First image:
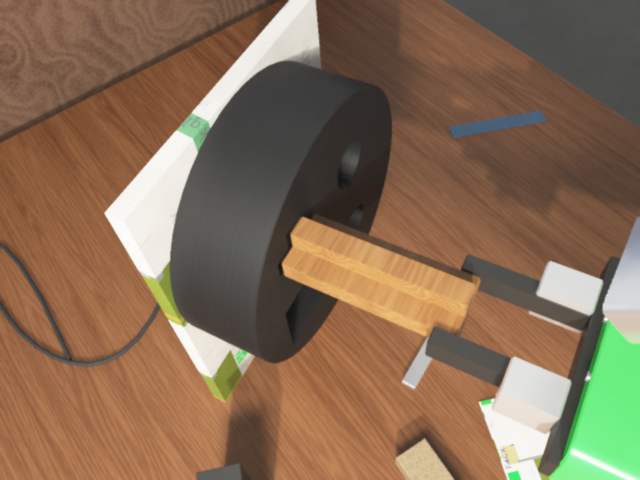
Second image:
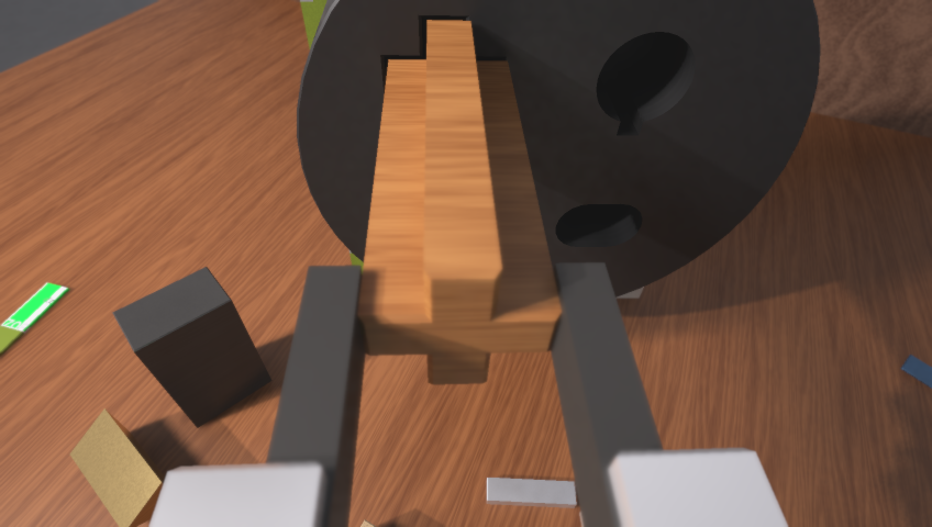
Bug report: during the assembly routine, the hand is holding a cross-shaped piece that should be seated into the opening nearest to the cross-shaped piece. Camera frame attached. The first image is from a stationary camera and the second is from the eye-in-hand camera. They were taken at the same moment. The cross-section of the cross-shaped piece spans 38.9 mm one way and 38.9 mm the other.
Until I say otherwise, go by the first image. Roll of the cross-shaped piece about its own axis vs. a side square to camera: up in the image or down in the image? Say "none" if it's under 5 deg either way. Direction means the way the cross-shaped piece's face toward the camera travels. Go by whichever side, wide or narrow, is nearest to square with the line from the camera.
up
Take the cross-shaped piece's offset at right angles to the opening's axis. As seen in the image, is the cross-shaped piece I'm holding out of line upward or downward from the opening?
upward
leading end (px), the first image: (298, 243)
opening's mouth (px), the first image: (296, 245)
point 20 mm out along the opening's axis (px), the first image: (326, 258)
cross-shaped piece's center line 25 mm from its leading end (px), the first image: (335, 259)
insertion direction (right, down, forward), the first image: [-0.88, -0.35, 0.31]
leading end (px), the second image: (448, 78)
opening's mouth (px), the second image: (443, 78)
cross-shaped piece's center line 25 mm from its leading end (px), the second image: (450, 118)
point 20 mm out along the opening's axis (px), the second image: (444, 110)
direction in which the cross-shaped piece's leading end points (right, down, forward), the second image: [-0.05, -0.74, 0.67]
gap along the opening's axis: 0 mm
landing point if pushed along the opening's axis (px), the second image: (448, 77)
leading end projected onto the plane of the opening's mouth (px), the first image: (297, 243)
